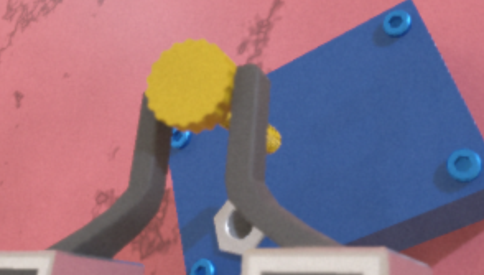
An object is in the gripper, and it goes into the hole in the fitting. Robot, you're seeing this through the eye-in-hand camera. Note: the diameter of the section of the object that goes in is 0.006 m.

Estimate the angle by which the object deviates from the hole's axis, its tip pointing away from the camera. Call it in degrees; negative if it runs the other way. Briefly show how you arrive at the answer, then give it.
If it were straight, the object would be seen about 34° from end-on
It's seen about 24° from end-on
Its rear end leans 34 - 24 = 10° towards the camera, so its tip points away from the camera
Final answer: 10
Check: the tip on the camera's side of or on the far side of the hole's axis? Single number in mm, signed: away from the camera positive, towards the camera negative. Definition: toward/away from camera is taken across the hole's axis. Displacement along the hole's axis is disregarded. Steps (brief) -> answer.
Tip at (268, 141), hole at (239, 223)
Gap along the axis ≈ 10.7 mm
Pushed straight in, it lands at (291, 154)
Its miss has a component of 20.3 px towards the camera
Scale that way ≈ 3.59 px/mm
Offset = 20.3 / 3.59 = 5.7 mm
Final answer: -5.7
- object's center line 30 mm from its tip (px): (210, 98)
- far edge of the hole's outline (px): (228, 217)
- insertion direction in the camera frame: [0.47, 0.36, 0.81]
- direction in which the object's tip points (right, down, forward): [0.31, 0.32, 0.90]
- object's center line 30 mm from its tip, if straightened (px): (184, 91)
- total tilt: 11°
